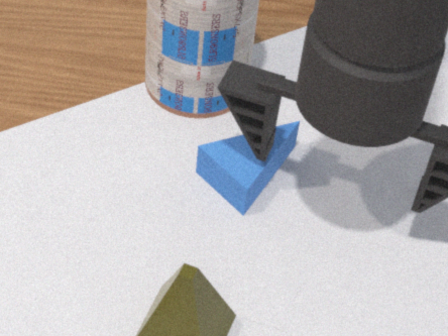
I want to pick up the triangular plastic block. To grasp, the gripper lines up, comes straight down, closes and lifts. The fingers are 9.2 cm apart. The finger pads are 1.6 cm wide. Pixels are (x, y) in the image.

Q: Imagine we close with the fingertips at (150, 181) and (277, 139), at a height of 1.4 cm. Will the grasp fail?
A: Yes
